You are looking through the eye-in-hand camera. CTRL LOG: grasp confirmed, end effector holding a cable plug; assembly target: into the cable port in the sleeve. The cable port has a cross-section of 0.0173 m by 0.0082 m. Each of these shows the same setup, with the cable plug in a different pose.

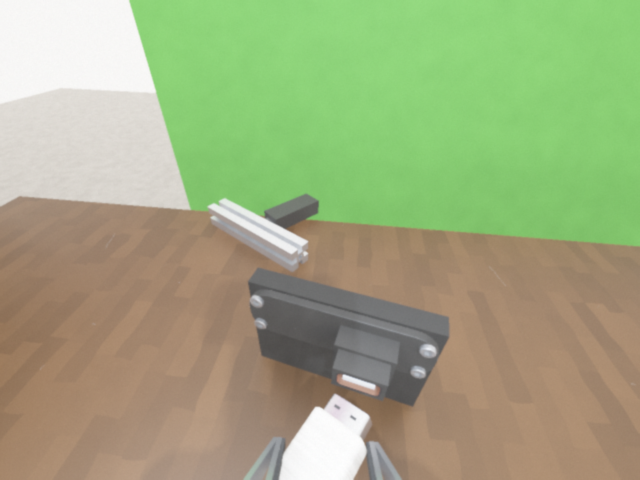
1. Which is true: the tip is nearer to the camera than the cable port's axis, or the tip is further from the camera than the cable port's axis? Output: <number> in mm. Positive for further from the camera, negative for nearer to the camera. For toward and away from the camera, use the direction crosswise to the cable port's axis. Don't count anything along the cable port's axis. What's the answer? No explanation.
0.2

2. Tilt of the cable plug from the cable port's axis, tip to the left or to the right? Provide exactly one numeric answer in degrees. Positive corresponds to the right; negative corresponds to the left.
19

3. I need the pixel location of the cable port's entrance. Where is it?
(358, 384)

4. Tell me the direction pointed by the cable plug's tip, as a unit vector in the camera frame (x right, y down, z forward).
[0.60, -0.57, 0.55]

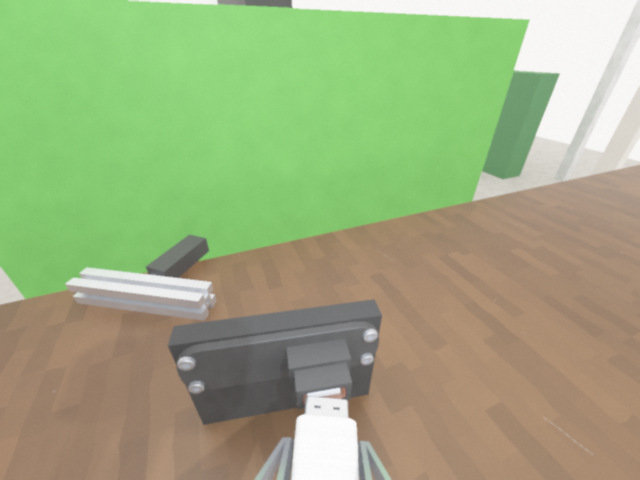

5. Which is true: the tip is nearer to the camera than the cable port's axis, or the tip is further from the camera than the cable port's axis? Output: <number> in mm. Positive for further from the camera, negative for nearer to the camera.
0.3

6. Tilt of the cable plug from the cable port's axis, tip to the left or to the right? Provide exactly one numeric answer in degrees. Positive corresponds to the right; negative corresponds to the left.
13

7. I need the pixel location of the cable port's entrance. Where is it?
(324, 396)

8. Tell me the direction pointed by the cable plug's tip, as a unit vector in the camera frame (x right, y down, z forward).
[0.04, -0.54, 0.84]

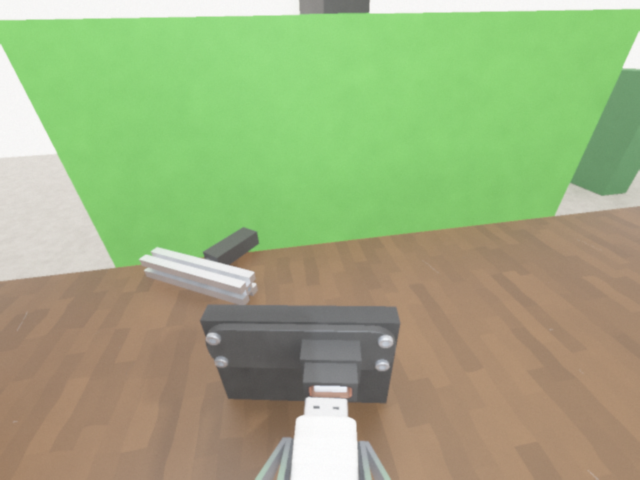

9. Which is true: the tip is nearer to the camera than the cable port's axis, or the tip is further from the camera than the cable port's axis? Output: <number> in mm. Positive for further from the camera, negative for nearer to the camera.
-1.7

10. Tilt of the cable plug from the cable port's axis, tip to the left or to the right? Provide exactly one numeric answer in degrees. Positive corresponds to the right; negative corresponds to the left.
0

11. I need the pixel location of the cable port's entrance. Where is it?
(330, 392)

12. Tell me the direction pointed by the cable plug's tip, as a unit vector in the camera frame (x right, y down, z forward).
[0.04, -0.54, 0.84]

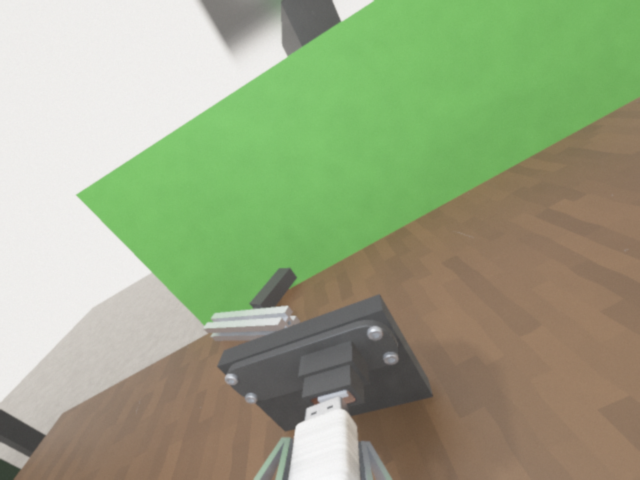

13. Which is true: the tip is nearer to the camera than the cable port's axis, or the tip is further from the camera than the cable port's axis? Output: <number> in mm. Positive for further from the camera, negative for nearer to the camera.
0.6

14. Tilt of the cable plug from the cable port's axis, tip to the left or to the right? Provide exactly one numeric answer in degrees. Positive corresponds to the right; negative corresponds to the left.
0

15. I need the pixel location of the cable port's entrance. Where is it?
(333, 400)

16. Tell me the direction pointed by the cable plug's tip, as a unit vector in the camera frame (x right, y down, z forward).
[0.06, -0.33, 0.94]

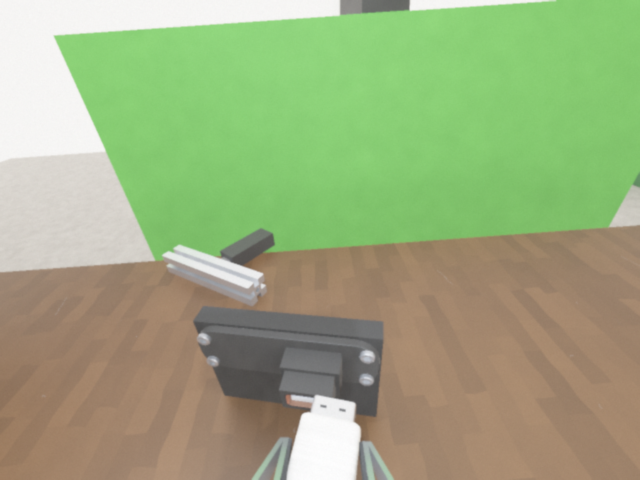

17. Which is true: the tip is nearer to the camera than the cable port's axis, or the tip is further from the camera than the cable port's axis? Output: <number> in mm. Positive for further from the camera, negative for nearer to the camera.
-8.4

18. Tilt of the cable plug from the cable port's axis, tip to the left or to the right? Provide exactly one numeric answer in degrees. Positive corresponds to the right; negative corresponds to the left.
4

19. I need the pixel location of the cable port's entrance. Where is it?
(306, 402)

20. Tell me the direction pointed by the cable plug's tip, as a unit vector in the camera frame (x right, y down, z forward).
[0.23, -0.56, 0.80]

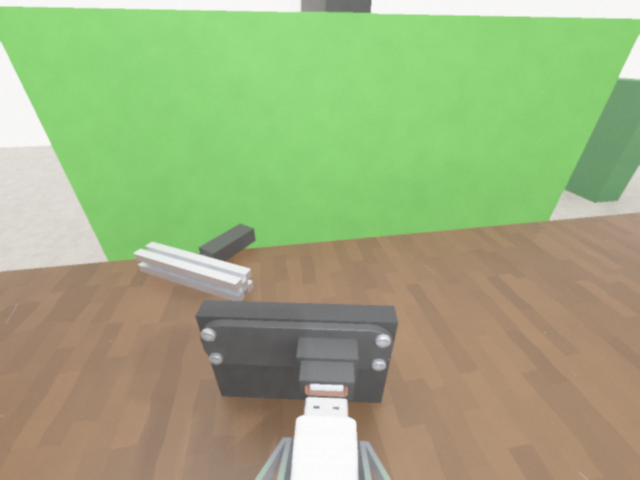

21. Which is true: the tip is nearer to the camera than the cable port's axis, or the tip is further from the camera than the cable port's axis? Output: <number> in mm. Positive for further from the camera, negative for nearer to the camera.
0.0

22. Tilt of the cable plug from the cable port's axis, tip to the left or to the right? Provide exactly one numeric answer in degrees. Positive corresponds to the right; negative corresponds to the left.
0

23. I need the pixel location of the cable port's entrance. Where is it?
(326, 390)

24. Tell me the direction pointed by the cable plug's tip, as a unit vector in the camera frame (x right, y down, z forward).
[0.04, -0.54, 0.84]

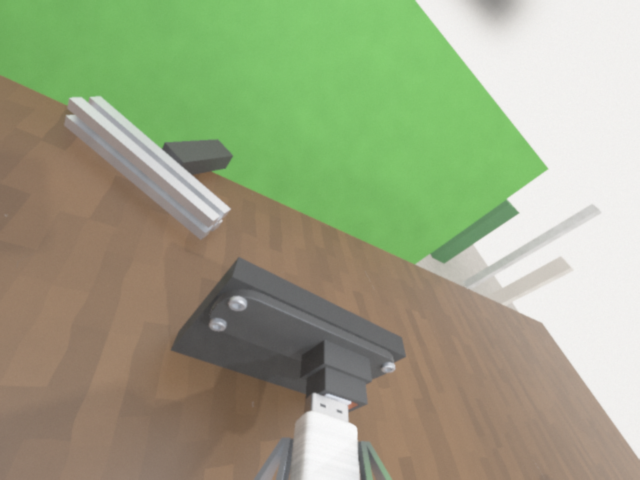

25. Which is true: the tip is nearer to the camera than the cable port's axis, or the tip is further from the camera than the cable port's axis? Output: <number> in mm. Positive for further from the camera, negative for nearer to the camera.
-3.6

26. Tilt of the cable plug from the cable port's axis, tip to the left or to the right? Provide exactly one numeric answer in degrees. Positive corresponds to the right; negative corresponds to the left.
1

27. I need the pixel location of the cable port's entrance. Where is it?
(336, 402)

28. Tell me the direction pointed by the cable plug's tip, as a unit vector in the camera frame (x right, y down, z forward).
[0.04, -0.54, 0.84]

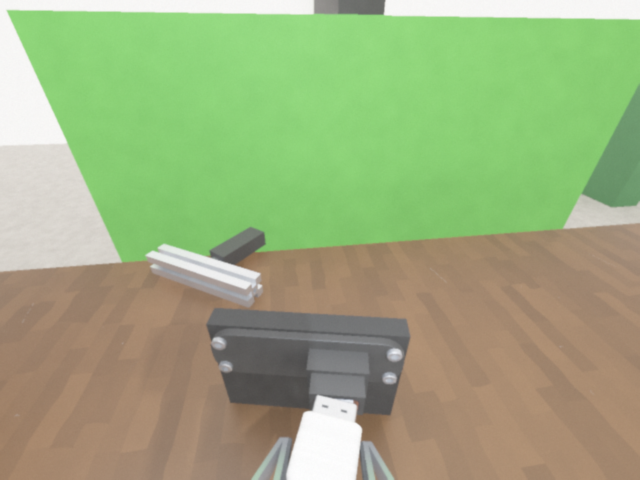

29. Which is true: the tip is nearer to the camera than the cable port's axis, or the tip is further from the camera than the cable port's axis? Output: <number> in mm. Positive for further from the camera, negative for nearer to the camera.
-2.8

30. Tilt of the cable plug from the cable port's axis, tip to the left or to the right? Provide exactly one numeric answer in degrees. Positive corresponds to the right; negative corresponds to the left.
10

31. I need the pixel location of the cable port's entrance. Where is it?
(336, 404)

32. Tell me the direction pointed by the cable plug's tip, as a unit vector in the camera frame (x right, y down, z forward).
[0.24, -0.49, 0.83]
